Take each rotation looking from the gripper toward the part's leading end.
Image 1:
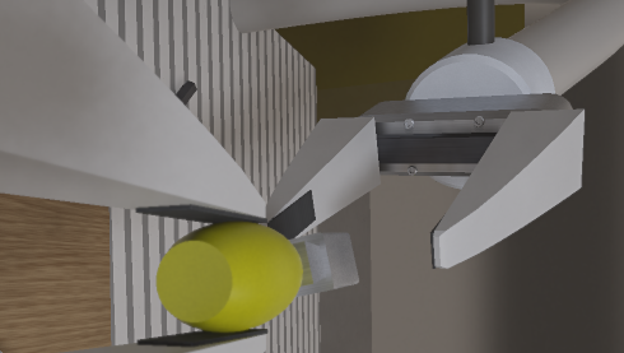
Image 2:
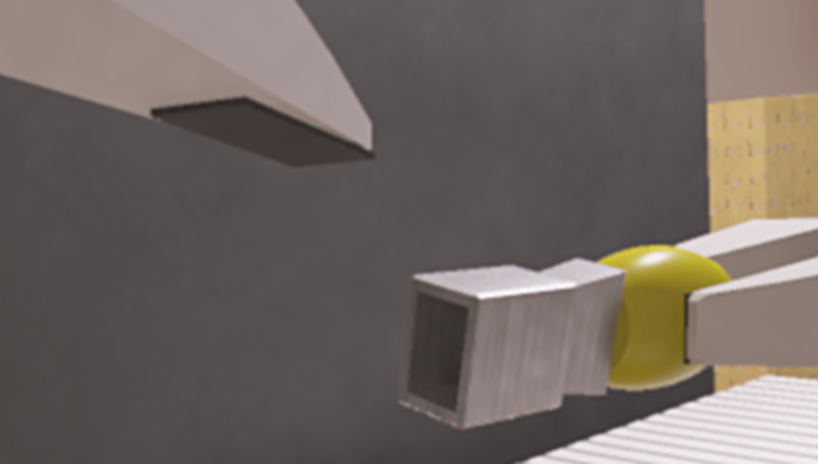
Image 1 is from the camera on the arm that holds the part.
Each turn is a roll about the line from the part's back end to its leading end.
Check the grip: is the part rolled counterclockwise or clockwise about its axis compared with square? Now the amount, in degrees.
Counterclockwise, 11 degrees
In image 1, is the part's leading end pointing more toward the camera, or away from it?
Away
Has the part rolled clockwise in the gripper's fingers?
No
